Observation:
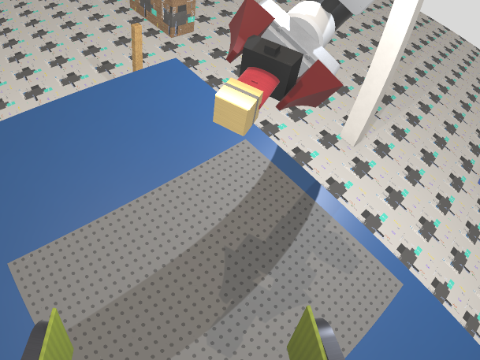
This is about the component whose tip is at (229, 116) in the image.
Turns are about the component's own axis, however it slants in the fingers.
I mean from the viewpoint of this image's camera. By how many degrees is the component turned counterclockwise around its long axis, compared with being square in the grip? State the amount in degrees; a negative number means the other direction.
24
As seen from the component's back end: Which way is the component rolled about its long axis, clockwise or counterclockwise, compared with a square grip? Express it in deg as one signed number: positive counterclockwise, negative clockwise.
-24
